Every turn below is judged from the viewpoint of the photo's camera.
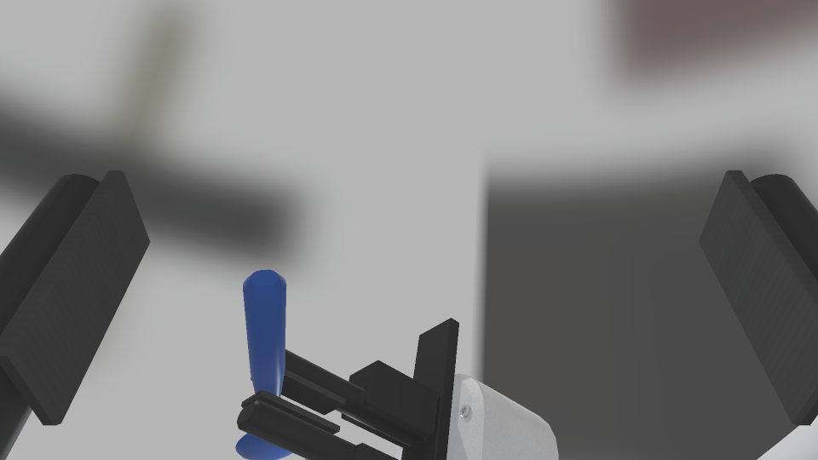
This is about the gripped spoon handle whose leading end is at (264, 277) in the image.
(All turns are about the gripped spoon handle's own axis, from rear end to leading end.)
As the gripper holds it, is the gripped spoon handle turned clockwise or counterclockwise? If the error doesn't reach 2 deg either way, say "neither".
Counterclockwise
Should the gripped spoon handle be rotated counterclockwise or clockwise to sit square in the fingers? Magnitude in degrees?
19 deg clockwise
